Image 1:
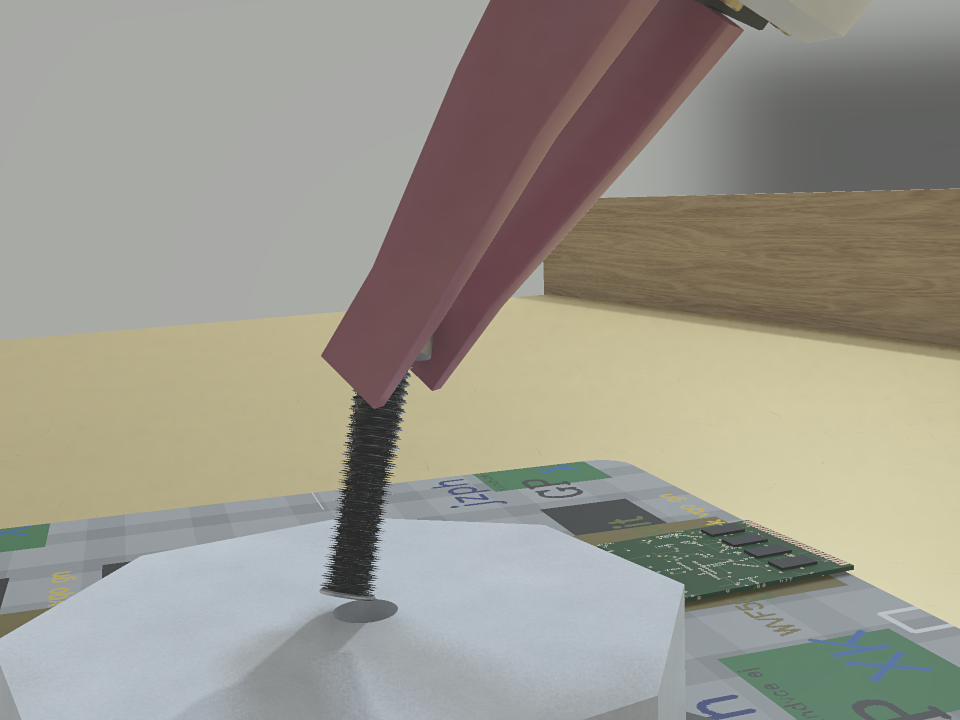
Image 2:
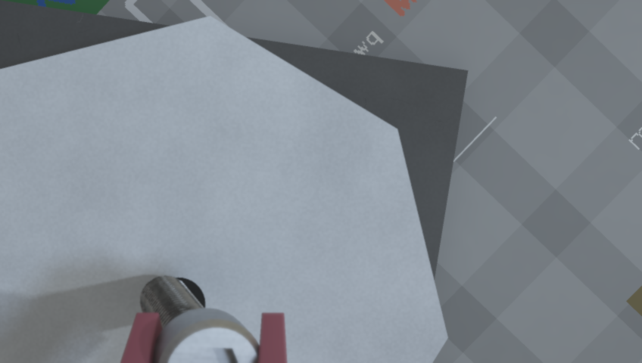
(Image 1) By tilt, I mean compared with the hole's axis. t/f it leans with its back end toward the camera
false
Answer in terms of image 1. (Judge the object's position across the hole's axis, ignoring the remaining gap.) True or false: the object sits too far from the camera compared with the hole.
False
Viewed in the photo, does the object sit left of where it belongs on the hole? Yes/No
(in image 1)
Yes
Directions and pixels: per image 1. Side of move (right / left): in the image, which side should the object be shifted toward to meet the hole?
Right
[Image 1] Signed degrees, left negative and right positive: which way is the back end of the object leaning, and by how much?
+13°
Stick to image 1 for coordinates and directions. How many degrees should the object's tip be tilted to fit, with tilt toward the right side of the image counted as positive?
13°
